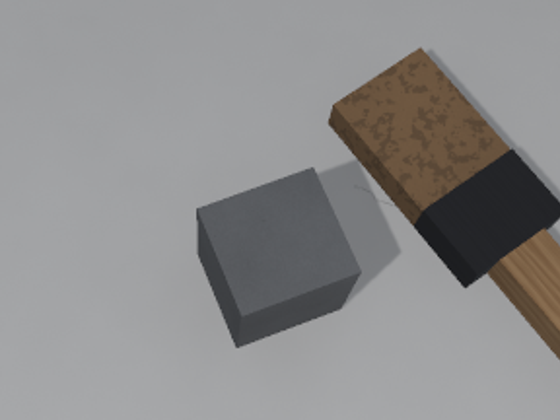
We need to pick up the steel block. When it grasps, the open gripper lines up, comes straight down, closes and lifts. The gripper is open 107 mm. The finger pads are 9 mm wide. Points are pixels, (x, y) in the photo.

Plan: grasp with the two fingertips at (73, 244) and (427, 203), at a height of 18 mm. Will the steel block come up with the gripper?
Yes.
